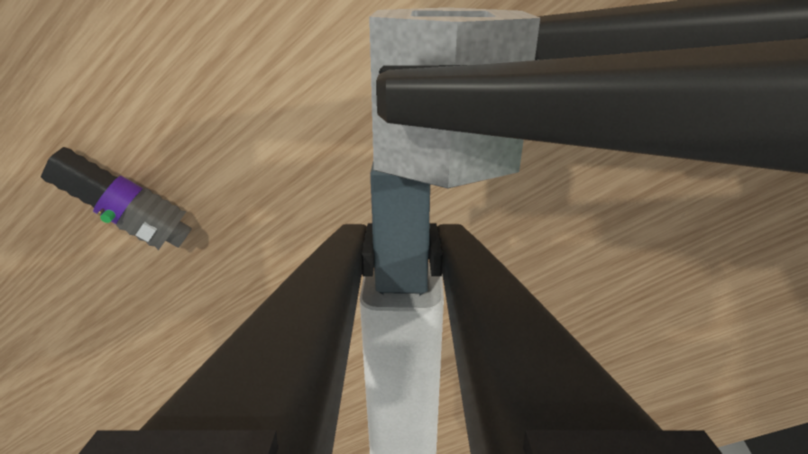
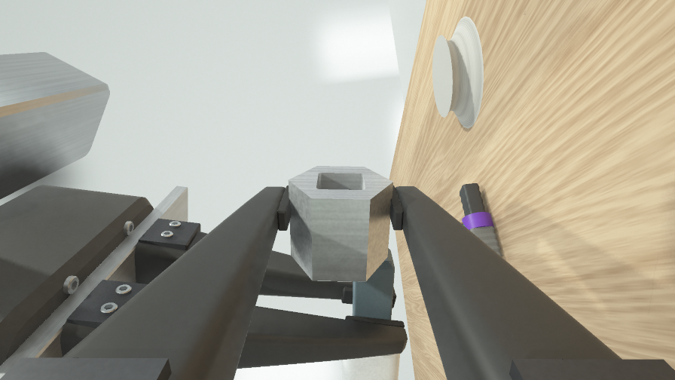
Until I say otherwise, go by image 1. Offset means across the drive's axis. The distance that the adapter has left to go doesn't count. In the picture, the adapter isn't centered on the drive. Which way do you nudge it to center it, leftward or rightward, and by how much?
Leftward, 9 mm
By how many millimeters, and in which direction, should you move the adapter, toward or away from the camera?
11 mm away from the camera
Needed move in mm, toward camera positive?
-11 mm
